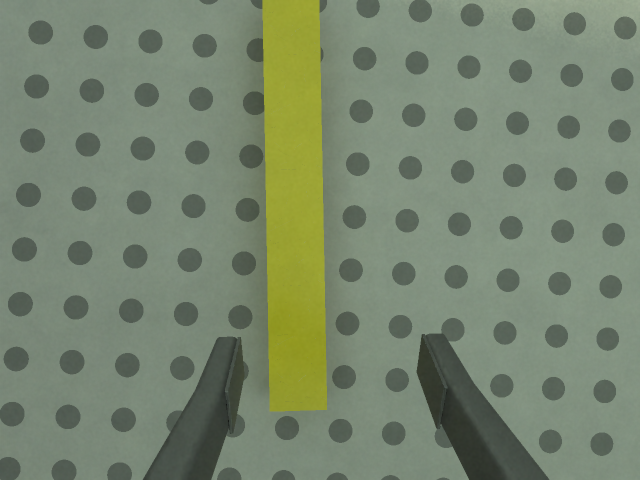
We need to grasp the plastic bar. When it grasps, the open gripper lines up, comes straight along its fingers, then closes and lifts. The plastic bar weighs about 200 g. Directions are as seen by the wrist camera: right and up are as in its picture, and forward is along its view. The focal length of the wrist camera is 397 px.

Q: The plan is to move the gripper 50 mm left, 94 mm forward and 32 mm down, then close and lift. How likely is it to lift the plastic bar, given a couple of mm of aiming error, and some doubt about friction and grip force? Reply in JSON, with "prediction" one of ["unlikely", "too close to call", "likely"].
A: {"prediction": "unlikely"}

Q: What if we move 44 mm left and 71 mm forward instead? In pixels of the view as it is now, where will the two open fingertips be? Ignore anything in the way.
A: (192, 321) and (317, 319)

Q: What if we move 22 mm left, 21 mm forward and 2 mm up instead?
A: (206, 339) and (363, 336)
